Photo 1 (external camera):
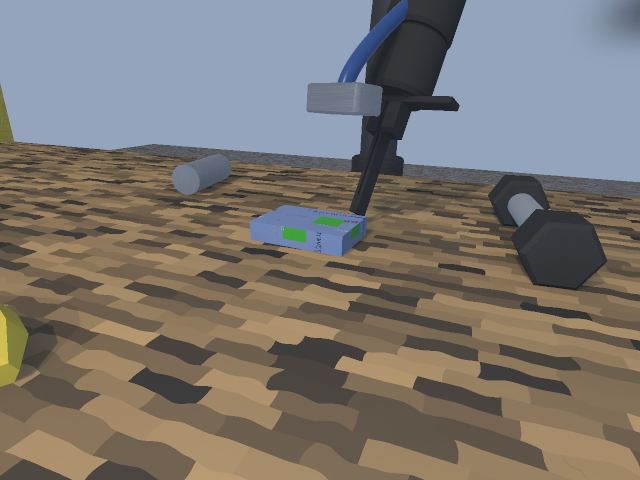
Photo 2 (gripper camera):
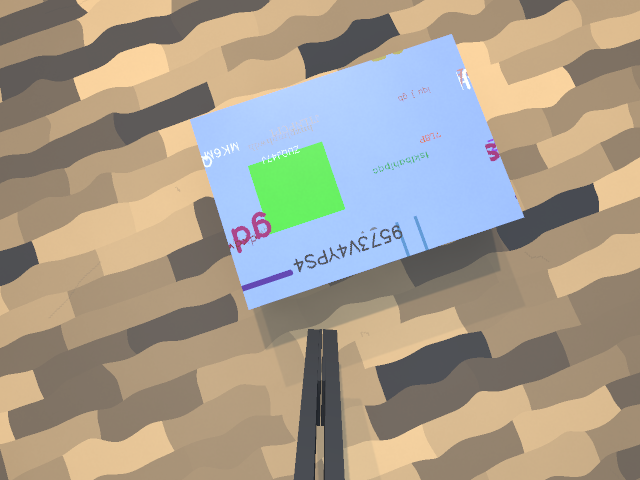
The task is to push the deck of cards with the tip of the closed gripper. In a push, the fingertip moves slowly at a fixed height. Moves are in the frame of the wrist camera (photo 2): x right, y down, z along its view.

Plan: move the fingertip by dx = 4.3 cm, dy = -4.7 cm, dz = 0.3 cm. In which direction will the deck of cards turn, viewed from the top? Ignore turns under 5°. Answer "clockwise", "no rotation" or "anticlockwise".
anticlockwise

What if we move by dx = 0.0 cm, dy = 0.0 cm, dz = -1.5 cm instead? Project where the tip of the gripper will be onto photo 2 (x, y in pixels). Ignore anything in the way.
(322, 372)

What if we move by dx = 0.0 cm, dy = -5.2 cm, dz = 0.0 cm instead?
(322, 176)
